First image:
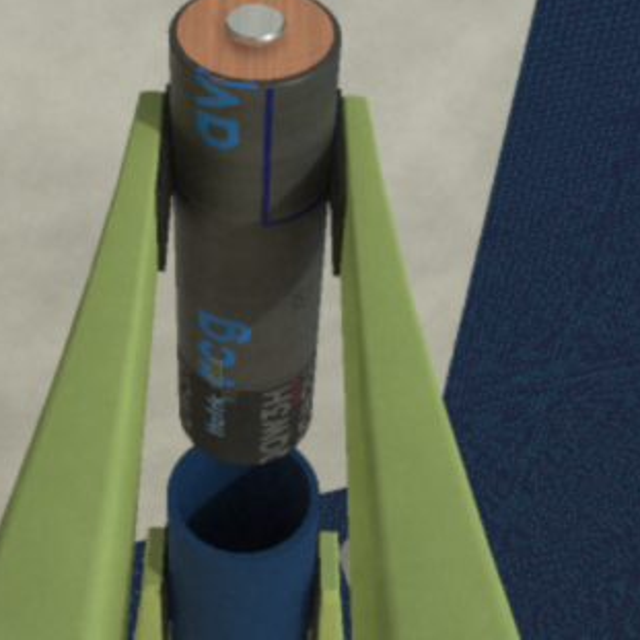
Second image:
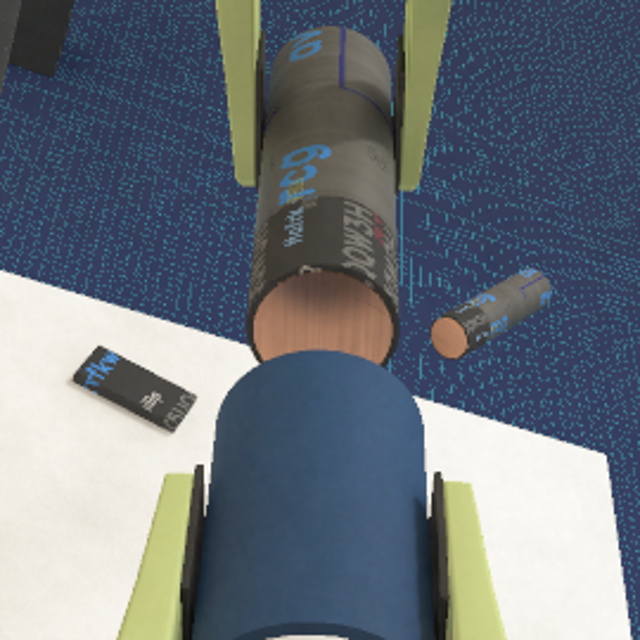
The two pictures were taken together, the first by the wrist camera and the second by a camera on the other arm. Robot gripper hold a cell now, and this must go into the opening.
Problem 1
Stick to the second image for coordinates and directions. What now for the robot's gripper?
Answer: It's lined up and straight, so push it straight in.
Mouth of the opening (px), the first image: (243, 493)
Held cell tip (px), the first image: (245, 410)
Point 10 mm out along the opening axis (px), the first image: (244, 452)
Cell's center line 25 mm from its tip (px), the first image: (248, 287)
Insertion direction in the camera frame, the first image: [-0.02, 0.75, 0.67]
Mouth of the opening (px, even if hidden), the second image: (319, 436)
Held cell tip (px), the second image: (322, 332)
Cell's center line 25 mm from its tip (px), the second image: (326, 223)
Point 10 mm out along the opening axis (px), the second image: (321, 381)
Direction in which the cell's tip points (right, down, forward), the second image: [-0.02, 0.68, -0.73]
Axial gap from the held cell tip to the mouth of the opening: 20 mm
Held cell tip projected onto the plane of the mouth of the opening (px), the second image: (319, 436)
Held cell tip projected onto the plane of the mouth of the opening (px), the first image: (243, 493)
